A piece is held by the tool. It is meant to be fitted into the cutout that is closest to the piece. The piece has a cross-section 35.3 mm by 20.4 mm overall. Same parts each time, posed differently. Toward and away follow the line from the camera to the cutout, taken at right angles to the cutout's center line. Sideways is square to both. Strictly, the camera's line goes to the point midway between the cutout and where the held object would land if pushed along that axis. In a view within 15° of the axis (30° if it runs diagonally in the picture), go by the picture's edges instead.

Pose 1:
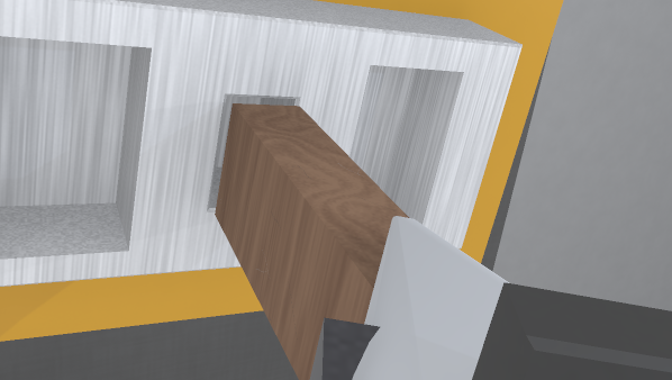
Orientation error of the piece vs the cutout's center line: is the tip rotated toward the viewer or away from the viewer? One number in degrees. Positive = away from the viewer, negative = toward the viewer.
0
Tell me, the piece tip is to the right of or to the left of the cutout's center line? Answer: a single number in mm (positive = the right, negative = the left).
0
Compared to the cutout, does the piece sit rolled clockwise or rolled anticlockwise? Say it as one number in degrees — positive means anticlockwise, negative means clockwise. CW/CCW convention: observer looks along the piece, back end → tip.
0
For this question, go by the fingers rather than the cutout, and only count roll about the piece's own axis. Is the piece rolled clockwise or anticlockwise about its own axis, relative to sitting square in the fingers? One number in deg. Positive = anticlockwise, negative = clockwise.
0
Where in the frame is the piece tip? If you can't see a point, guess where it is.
(255, 158)
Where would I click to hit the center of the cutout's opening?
(253, 155)
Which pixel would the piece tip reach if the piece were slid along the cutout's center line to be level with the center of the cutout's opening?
(253, 155)
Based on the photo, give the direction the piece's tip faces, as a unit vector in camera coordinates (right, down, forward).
[-0.43, -0.38, 0.82]

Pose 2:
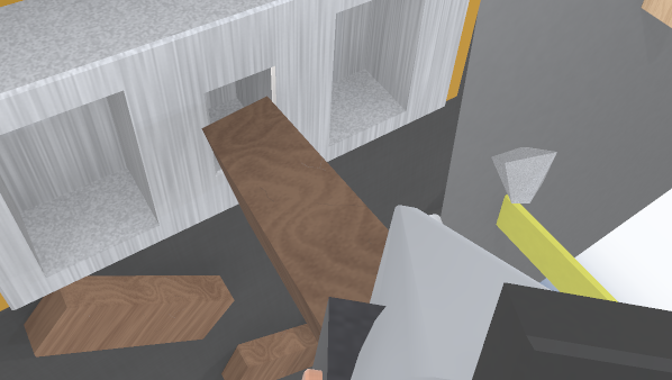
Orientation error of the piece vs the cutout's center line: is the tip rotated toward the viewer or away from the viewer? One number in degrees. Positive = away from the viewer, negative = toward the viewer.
22
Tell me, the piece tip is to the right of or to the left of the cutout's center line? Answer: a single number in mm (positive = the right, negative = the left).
-3
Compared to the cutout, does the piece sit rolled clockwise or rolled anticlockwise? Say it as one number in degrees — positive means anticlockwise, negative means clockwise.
10
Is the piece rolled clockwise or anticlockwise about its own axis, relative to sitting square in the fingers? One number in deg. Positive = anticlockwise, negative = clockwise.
31
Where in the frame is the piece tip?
(255, 158)
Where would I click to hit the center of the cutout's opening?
(244, 123)
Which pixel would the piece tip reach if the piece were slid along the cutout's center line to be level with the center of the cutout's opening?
(231, 125)
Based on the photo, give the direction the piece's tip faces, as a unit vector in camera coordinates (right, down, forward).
[-0.43, -0.38, 0.82]

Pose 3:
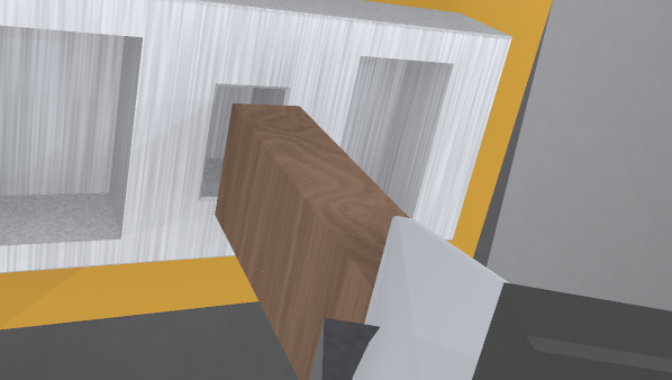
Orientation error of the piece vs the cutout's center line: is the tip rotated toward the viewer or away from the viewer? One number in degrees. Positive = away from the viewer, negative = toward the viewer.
0
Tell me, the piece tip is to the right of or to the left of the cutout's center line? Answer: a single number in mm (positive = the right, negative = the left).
0
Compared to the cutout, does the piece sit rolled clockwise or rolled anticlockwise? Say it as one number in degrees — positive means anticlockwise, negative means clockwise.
0
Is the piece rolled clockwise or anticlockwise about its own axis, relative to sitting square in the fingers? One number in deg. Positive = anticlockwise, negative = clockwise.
0
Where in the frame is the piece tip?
(255, 158)
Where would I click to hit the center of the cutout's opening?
(244, 144)
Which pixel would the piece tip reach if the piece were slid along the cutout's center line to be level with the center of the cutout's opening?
(248, 149)
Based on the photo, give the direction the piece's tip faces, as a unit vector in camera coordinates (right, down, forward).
[-0.43, -0.38, 0.82]
